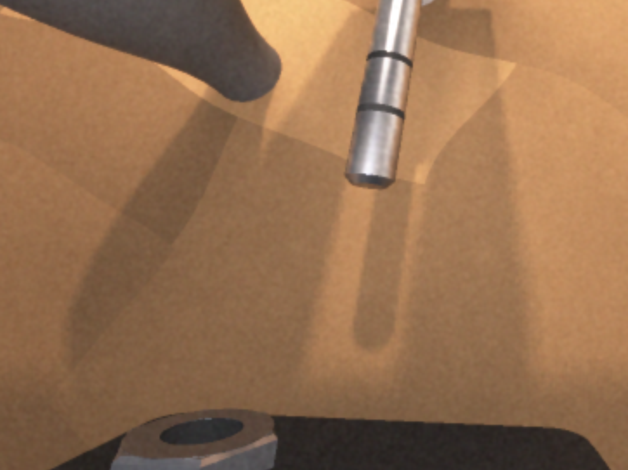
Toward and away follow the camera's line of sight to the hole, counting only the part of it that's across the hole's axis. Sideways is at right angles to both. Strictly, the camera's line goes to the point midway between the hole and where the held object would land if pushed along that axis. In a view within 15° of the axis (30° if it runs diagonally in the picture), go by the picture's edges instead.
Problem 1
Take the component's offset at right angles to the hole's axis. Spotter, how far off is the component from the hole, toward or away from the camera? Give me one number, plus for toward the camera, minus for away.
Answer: -0.9 mm
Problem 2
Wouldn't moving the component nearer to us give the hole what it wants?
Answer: Yes
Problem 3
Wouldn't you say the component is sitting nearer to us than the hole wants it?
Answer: No
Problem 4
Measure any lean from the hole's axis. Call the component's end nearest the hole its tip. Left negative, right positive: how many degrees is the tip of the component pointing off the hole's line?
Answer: -3°
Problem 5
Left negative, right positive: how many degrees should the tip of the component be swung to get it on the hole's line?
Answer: 3°
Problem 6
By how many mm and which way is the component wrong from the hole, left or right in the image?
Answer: 12.8 mm right
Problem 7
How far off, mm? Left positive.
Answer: -12.8 mm
